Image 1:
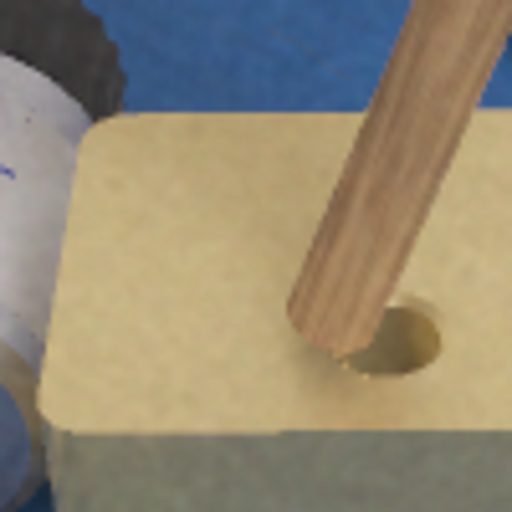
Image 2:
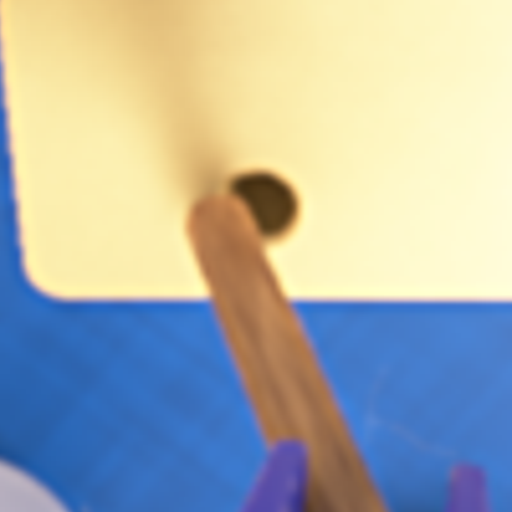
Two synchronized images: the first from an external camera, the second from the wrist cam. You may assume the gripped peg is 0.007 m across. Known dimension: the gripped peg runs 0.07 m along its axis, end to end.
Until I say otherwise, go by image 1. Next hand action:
Tilt the gripped peg's back end 20 deg left and 4 deg to the far side, pivoting on its tip. Shift the gripped peg 4.5 mm right. Then guide it straight in.
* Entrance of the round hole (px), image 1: [388, 334]
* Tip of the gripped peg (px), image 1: [327, 326]
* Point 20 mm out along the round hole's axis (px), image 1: [373, 131]
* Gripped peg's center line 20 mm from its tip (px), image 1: [407, 141]
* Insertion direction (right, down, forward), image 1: [0.04, 0.74, 0.67]
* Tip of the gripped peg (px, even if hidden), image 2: [215, 219]
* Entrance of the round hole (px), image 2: [259, 208]
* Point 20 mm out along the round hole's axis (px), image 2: [228, 299]
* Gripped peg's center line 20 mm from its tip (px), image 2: [255, 313]
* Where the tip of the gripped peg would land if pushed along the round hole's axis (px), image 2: [217, 213]
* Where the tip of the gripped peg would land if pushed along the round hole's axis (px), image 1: [328, 340]
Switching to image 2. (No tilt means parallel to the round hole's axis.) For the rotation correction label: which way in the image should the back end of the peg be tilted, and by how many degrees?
Left, 20°
